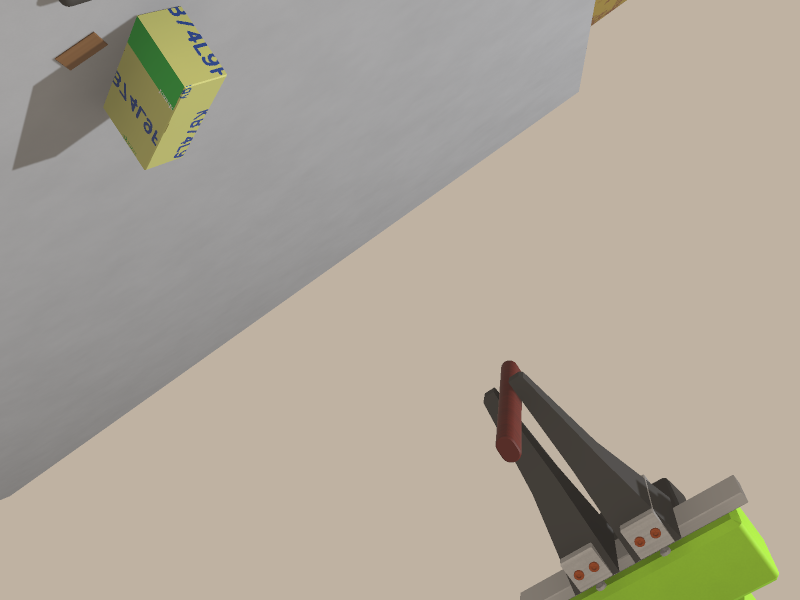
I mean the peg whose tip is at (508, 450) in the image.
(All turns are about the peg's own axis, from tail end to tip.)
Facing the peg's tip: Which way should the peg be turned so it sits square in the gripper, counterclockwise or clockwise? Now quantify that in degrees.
counterclockwise, 4 degrees
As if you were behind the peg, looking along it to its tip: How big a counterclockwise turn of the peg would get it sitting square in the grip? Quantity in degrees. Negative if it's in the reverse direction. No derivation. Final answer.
-4
